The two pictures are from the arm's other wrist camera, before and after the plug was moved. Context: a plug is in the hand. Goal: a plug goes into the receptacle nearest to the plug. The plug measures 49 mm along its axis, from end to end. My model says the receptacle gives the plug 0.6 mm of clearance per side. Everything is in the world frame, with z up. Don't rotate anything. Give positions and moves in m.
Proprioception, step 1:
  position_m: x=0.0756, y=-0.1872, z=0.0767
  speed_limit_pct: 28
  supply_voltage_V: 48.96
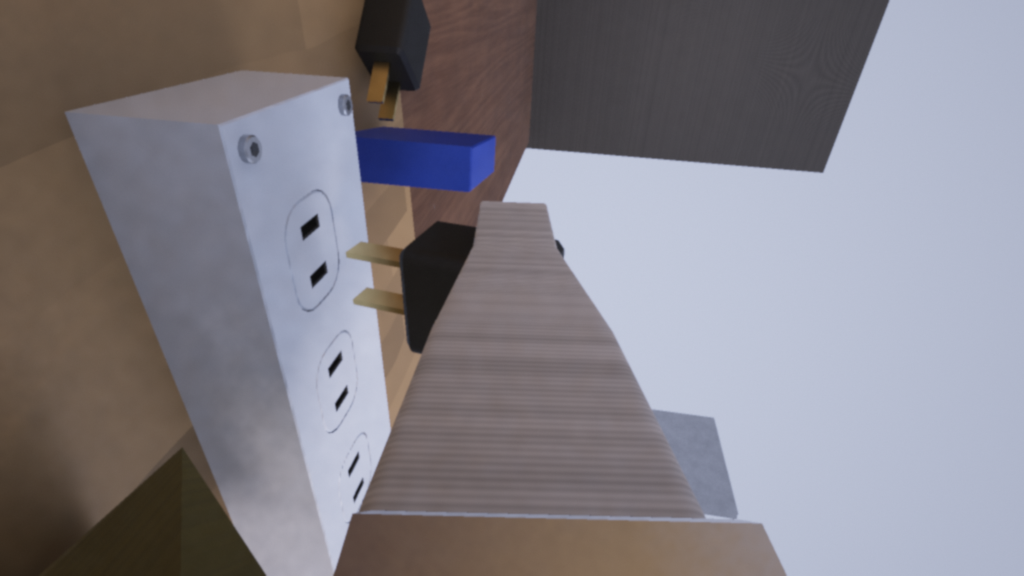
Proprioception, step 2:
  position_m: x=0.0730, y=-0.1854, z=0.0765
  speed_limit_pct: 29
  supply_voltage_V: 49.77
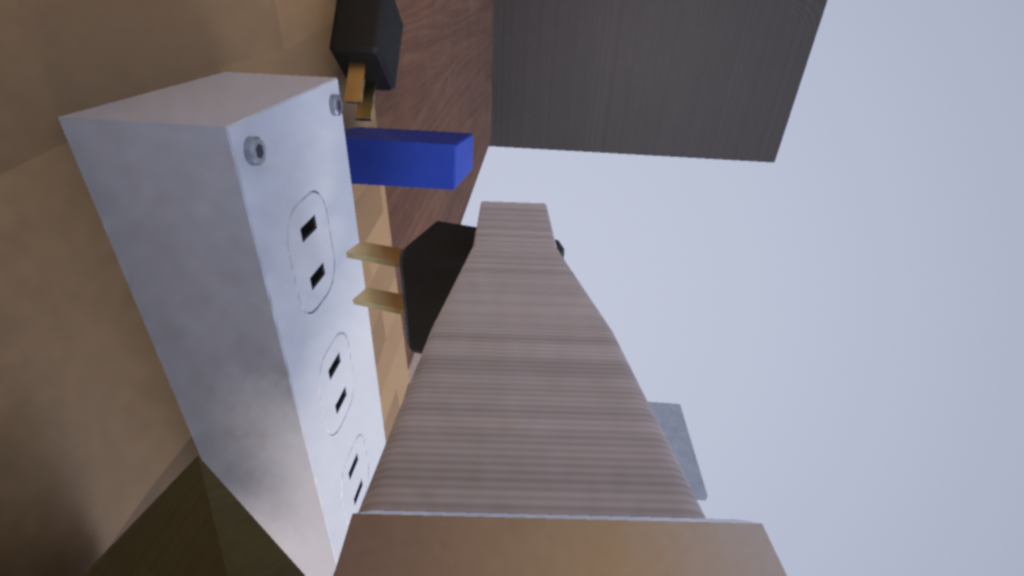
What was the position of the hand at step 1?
x=0.0756, y=-0.1872, z=0.0767
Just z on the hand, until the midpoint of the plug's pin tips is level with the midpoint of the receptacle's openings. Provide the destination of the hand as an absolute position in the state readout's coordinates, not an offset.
x=0.0730, y=-0.1854, z=0.0670
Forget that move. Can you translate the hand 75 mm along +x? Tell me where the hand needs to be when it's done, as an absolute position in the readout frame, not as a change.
x=0.1480, y=-0.1854, z=0.0765
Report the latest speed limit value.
29%
